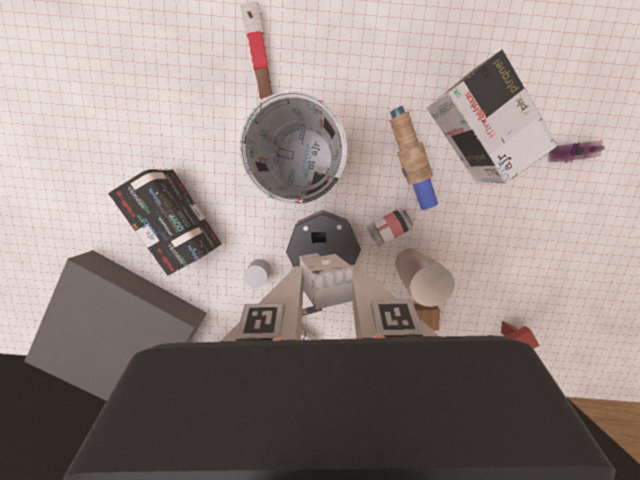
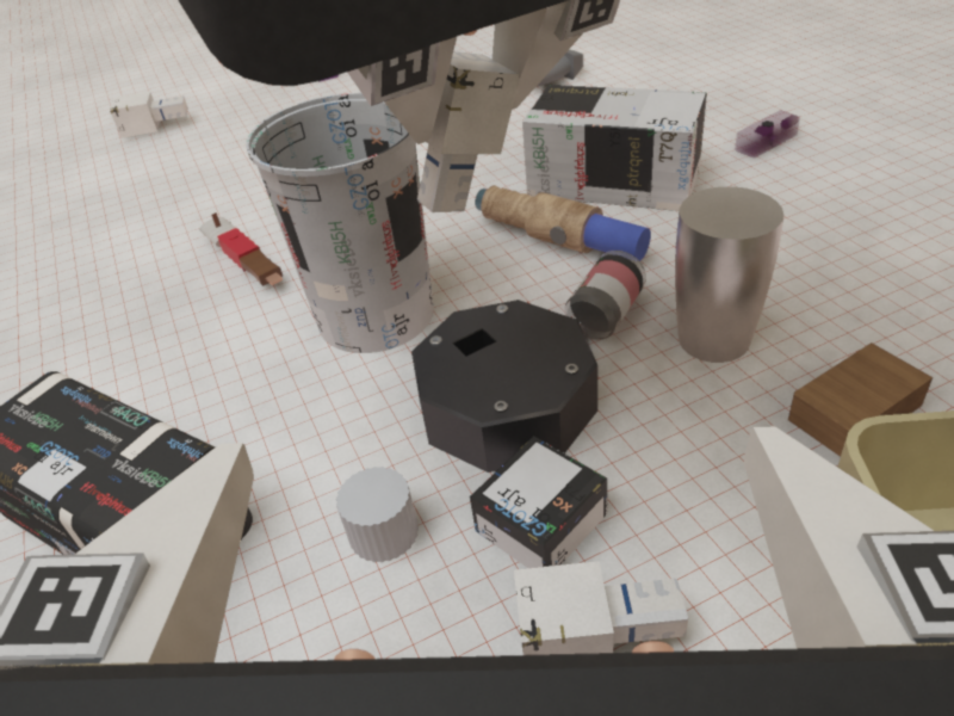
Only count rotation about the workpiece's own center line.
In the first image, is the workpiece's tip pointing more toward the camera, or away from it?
away
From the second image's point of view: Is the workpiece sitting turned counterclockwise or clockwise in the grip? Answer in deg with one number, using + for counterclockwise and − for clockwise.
1
